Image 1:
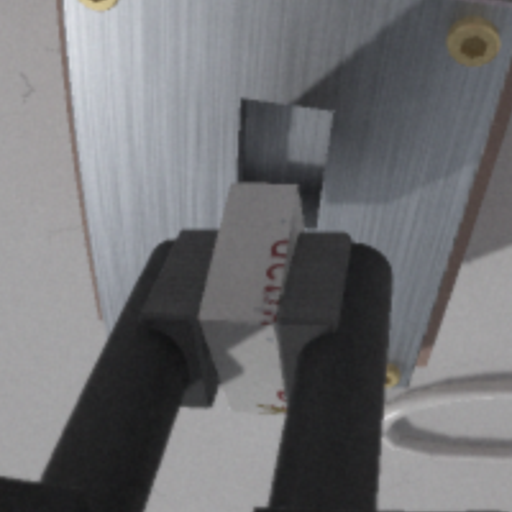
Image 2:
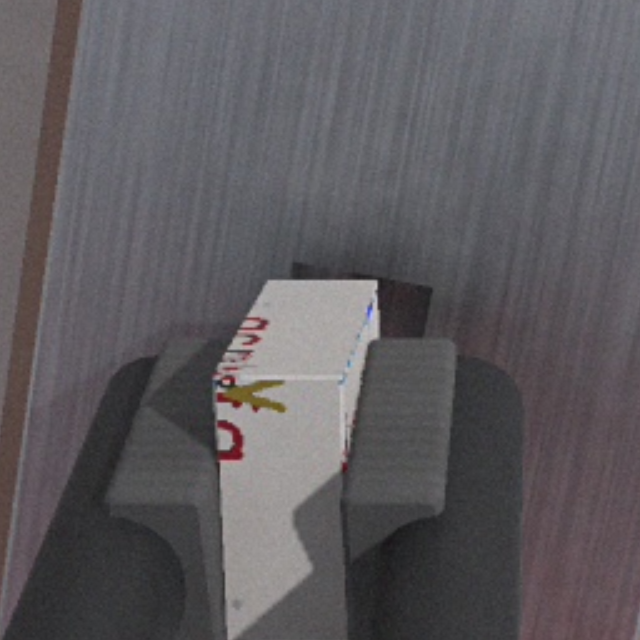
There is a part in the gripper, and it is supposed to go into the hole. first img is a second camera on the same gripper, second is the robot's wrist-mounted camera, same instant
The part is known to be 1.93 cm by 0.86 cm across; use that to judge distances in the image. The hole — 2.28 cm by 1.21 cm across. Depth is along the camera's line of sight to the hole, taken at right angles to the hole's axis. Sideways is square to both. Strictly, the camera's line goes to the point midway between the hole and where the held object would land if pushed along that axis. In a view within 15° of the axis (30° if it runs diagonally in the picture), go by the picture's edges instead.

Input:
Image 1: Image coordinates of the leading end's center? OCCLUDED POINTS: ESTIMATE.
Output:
[274, 234]
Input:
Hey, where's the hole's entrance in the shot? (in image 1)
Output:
[280, 168]
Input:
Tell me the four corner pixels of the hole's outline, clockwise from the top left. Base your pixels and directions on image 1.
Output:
[240, 97], [333, 111], [316, 229], [234, 217]
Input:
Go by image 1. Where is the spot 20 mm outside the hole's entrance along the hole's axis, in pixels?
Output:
[259, 282]
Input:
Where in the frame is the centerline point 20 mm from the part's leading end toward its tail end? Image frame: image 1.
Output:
[252, 359]
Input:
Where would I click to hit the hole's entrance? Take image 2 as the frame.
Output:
[340, 399]
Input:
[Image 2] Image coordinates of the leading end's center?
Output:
[326, 393]
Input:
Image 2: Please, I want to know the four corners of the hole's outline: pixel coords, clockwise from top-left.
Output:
[292, 261], [432, 287], [387, 533], [250, 508]
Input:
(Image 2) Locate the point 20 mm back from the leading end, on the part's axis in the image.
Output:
[286, 500]
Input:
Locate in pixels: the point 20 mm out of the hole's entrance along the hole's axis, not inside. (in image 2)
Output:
[305, 495]
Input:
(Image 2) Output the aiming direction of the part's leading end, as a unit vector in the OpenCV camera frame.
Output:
[0.00, -0.21, 0.98]
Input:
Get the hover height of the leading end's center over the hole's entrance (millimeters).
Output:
8.9 mm
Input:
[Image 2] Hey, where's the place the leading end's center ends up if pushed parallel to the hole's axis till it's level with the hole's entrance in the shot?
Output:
[341, 357]
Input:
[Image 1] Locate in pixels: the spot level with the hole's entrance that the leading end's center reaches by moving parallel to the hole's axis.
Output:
[282, 188]
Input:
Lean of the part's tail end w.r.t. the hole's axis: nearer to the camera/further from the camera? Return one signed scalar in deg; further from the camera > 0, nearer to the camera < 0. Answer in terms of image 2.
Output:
1
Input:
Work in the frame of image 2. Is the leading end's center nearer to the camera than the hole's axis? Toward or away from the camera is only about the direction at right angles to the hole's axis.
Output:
yes
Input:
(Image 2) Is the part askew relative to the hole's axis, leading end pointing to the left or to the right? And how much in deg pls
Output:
0°
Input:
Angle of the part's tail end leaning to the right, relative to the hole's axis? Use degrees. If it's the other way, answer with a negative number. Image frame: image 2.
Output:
0
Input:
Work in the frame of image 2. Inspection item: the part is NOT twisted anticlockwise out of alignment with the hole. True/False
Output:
False
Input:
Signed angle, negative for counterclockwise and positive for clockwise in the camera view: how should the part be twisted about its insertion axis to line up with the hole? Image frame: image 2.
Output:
11°
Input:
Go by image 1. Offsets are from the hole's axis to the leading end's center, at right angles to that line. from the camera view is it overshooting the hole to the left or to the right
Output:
to the right
